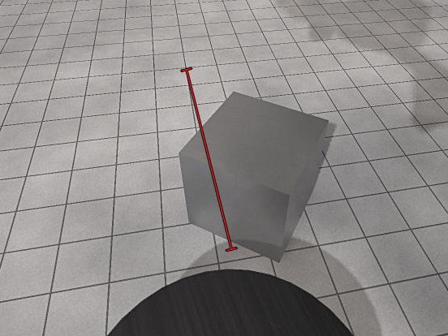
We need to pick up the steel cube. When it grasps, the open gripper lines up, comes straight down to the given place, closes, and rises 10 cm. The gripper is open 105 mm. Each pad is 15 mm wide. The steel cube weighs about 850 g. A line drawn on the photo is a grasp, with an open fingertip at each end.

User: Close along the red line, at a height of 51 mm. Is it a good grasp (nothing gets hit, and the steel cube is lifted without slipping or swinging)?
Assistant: No.
